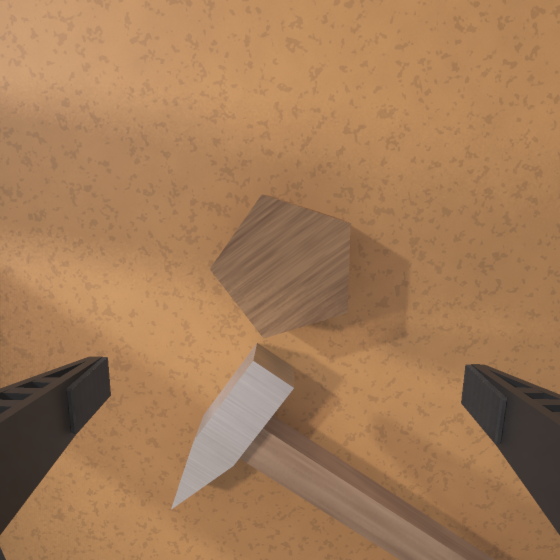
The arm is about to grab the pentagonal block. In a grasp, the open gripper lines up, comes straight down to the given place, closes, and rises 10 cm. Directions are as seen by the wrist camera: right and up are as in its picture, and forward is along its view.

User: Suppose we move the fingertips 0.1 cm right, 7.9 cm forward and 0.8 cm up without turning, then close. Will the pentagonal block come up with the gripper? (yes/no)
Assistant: no
